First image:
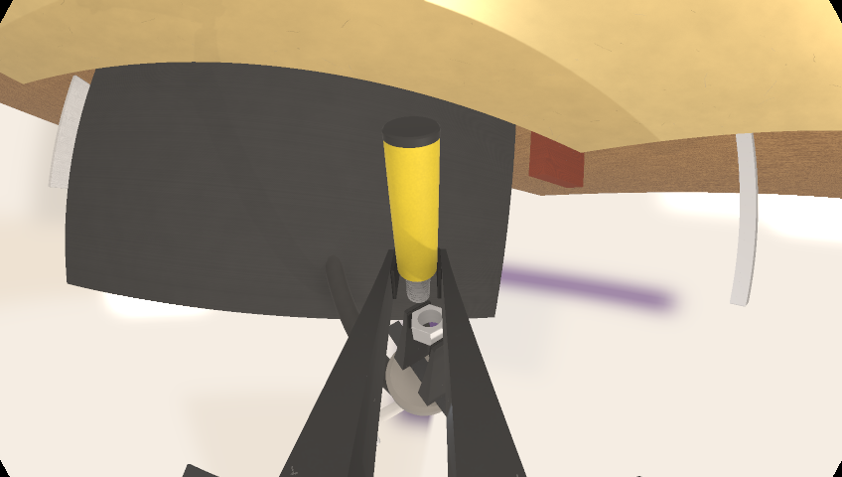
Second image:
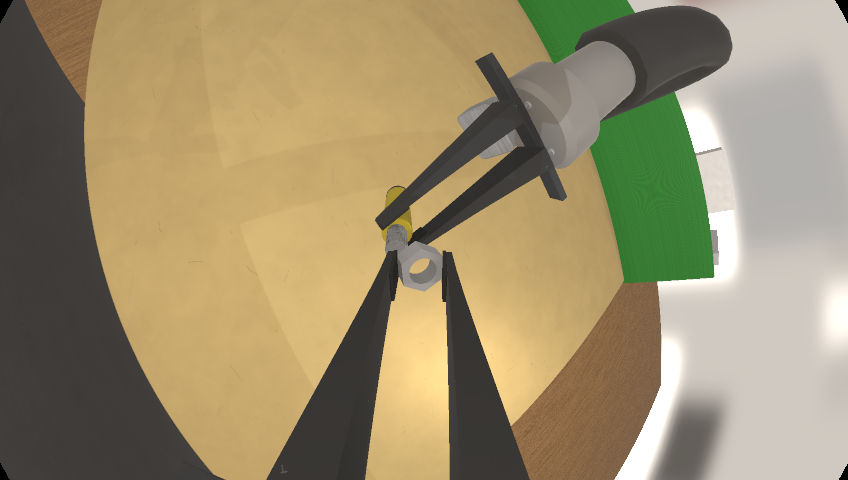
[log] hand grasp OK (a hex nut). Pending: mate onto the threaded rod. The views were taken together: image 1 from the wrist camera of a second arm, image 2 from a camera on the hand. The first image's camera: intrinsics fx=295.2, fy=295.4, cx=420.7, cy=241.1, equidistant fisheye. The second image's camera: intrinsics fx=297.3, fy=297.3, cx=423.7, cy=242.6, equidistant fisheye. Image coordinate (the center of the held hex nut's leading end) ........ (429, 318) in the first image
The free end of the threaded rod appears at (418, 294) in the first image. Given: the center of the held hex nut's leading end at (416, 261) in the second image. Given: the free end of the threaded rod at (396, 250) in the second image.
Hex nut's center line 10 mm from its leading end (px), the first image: (431, 330)
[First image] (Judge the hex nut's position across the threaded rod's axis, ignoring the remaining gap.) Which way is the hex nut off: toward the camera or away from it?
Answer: Toward the camera, 8 mm.
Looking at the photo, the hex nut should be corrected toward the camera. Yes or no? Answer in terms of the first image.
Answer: No
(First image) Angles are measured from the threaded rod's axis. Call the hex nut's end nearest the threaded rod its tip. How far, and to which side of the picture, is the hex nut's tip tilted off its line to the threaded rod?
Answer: 4° to the left
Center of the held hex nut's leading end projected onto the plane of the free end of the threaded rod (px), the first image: (429, 307)
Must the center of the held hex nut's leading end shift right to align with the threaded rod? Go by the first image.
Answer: No
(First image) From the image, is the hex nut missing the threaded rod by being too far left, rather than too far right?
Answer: No
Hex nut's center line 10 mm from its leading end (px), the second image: (423, 271)
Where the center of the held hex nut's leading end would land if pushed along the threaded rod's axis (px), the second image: (415, 250)
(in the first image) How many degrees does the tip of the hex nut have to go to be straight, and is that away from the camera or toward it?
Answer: 13°, toward the camera
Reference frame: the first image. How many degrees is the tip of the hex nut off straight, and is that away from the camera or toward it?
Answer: 13°, away from the camera
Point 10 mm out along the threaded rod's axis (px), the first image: (419, 304)
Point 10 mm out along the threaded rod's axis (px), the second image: (396, 260)
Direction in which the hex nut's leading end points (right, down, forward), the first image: [-0.10, -0.85, -0.52]
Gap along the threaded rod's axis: 11 mm
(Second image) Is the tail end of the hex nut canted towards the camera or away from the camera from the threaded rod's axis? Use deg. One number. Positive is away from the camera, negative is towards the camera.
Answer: -4
